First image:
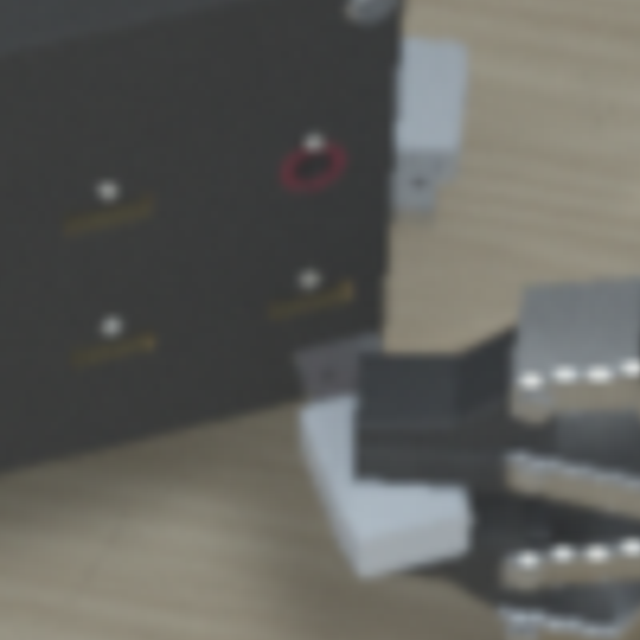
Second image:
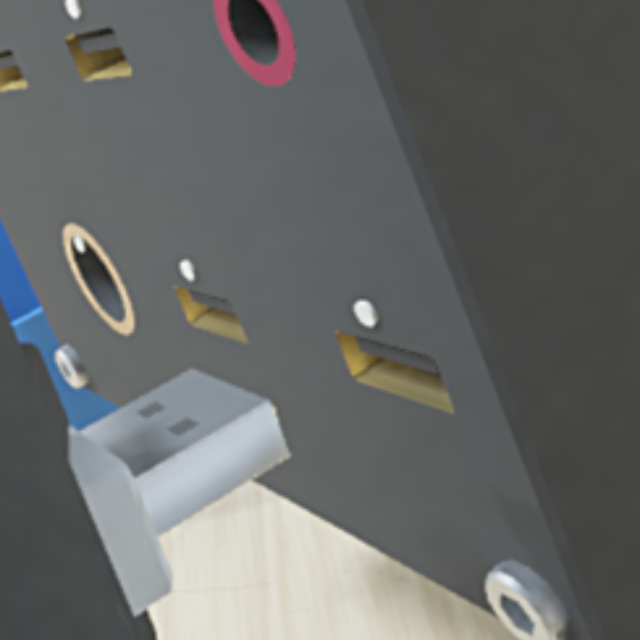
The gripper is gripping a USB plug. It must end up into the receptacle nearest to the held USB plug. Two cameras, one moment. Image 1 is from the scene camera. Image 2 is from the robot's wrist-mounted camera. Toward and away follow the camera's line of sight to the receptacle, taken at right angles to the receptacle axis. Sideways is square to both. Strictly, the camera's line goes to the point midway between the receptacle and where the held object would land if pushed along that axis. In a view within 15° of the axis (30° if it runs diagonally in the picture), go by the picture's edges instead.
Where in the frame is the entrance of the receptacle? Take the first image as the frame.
(308, 301)

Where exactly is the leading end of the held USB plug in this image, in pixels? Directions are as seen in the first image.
(334, 351)

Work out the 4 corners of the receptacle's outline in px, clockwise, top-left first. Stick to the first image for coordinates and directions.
(267, 300), (349, 280), (348, 302), (267, 321)

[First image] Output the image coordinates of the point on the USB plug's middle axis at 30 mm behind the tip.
(399, 509)

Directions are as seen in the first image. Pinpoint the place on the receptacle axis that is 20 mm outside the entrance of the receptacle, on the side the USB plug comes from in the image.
(351, 407)

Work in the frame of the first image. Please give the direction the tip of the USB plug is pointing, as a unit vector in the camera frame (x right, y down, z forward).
[-0.29, -0.80, 0.53]

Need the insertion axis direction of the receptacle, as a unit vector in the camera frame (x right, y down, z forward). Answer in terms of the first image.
[-0.30, -0.82, 0.49]

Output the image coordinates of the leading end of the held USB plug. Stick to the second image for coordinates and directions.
(240, 408)

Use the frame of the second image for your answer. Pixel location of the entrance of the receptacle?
(391, 369)

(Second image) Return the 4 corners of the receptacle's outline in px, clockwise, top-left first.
(333, 330), (433, 357), (456, 414), (354, 380)

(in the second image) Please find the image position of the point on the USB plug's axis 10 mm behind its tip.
(127, 474)

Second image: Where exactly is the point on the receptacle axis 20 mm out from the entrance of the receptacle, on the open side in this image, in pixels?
(190, 508)

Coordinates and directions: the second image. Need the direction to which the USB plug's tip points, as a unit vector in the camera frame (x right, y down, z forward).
[0.85, -0.40, 0.35]

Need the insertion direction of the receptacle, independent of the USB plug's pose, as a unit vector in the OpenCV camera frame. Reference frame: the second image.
[0.83, -0.44, 0.35]

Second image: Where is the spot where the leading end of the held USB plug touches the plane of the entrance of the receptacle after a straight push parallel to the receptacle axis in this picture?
(369, 321)

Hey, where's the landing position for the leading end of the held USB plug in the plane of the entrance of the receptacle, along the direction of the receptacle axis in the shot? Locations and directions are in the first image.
(306, 282)

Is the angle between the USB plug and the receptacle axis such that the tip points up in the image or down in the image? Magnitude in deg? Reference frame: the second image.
down, 3°

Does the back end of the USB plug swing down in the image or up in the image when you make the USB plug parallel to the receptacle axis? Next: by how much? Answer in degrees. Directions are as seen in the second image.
down, 3°

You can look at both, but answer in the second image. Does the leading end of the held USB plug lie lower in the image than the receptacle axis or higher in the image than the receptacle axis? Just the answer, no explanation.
higher

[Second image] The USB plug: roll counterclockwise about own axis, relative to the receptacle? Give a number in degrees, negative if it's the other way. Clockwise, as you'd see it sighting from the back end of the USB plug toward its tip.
1
